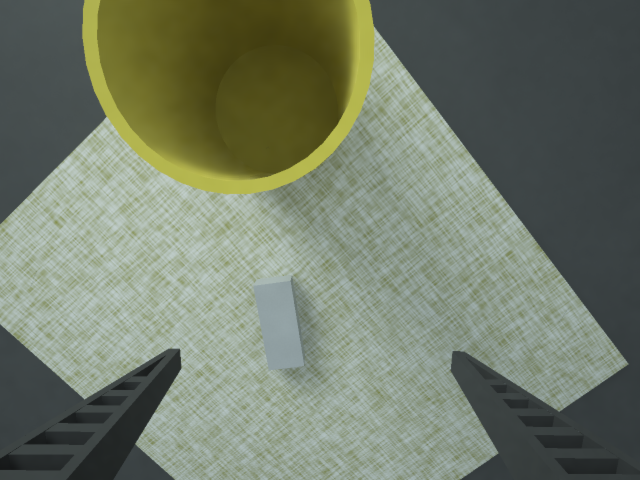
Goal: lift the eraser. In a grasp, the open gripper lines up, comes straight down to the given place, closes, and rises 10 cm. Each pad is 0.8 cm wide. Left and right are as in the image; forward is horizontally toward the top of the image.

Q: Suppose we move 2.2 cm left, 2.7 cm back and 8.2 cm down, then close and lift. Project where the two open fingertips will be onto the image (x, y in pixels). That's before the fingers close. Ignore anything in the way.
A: (200, 326) and (360, 327)

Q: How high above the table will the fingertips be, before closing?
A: 0.5 cm

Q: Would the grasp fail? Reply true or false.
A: false

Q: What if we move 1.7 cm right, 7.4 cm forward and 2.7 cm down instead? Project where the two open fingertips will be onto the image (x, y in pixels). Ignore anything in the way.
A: (237, 143) and (483, 146)

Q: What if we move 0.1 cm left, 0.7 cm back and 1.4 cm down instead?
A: (194, 355) and (435, 357)

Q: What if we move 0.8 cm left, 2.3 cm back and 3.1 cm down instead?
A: (192, 369) and (404, 371)

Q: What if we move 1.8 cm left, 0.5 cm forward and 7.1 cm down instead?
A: (196, 279) and (370, 281)
